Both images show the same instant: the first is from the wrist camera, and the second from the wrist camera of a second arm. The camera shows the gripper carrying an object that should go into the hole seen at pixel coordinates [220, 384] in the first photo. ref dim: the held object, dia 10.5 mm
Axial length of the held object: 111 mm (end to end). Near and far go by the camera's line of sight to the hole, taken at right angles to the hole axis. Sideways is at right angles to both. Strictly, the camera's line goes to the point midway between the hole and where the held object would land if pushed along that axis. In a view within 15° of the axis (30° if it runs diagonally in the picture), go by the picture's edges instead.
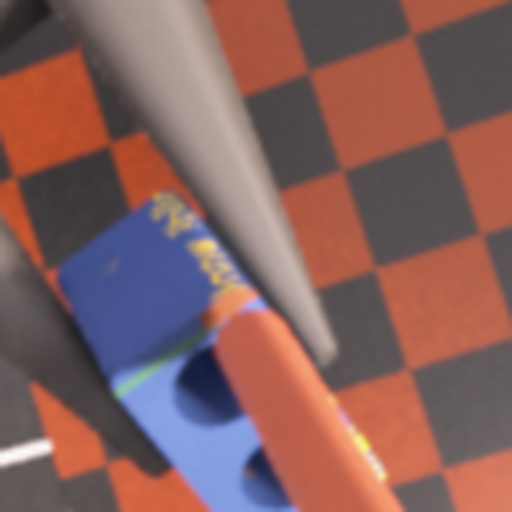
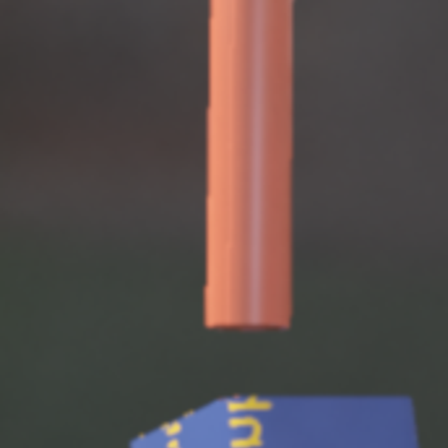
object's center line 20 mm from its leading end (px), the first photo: (285, 401)
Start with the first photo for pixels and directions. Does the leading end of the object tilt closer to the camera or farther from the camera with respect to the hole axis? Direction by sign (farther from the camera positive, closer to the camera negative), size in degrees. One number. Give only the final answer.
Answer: 9
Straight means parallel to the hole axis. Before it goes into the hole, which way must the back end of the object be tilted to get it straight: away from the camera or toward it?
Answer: The back end must be tilted 9° away from the camera.
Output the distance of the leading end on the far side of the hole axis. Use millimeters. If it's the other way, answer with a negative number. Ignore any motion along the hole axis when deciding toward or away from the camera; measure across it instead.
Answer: -11.1
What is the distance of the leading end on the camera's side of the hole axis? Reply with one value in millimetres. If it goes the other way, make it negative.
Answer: 11.1
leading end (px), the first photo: (251, 342)
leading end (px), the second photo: (247, 327)
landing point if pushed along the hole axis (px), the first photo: (227, 309)
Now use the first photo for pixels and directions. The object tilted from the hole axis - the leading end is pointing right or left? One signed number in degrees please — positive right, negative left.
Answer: 3
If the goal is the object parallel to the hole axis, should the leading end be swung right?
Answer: no
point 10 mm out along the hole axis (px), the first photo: (242, 419)
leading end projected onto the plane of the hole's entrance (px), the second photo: (254, 399)
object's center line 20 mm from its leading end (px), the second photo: (249, 183)
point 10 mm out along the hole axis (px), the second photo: (272, 345)
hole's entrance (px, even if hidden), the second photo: (279, 412)
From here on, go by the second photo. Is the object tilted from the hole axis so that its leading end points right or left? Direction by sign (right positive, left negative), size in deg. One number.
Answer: -6
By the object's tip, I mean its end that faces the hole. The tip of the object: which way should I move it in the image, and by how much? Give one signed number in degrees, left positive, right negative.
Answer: -6°
